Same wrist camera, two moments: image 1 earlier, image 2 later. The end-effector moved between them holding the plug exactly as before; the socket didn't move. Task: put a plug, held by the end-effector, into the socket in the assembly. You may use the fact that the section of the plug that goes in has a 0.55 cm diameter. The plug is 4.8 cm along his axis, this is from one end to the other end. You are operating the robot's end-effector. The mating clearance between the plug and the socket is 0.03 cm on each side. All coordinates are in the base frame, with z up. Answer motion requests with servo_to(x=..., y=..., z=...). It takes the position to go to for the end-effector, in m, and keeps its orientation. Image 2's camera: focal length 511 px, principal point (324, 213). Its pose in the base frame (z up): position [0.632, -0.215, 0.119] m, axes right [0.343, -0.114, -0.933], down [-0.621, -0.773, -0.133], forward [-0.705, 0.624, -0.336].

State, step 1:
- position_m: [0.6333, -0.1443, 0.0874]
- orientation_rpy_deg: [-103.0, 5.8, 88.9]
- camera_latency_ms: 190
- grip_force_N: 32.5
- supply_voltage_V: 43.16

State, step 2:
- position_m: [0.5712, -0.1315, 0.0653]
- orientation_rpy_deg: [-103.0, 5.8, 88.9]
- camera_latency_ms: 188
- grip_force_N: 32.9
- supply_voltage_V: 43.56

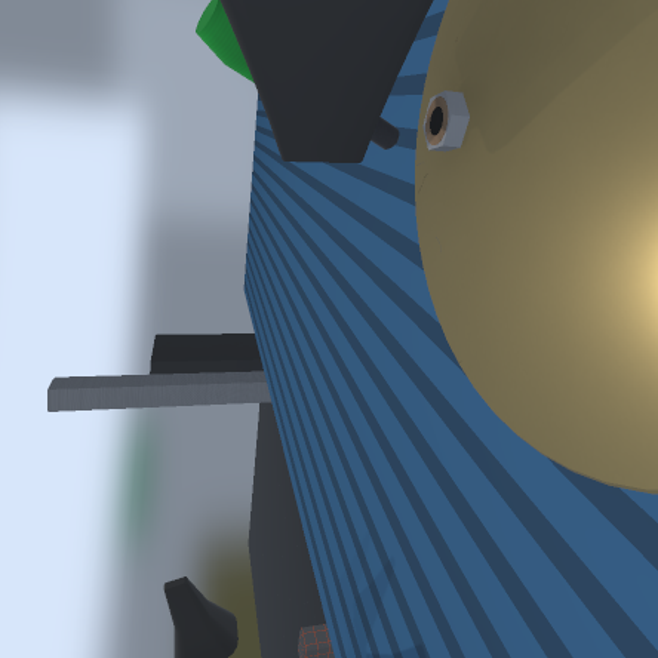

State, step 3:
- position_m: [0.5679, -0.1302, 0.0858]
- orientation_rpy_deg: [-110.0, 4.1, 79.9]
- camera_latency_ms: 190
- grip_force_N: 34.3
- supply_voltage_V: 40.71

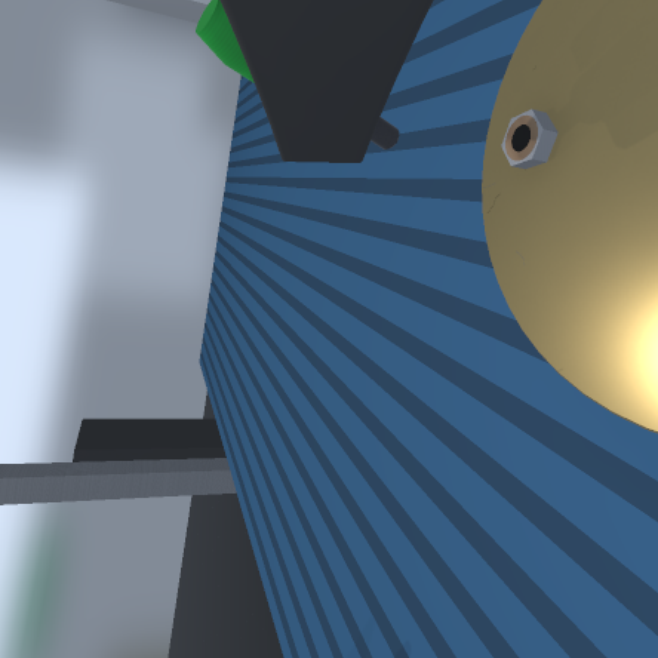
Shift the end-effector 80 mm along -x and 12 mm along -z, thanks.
servo_to(x=0.4879, y=-0.1302, z=0.0738)
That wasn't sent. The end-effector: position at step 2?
[0.5712, -0.1315, 0.0653]
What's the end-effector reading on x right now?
0.5679 m
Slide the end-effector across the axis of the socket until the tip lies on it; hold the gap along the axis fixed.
servo_to(x=0.5785, y=-0.1337, z=0.0858)
